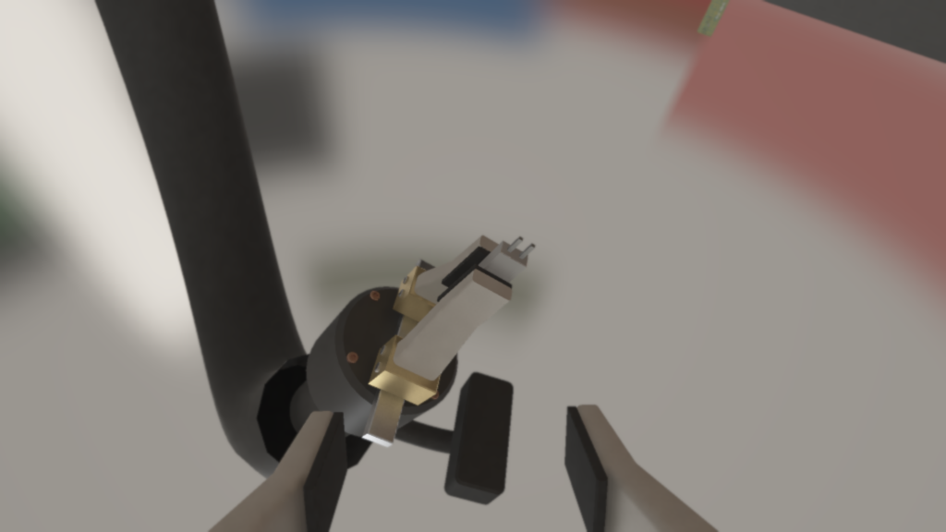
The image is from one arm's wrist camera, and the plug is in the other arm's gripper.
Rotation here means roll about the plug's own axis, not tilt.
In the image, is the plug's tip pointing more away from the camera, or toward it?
Toward
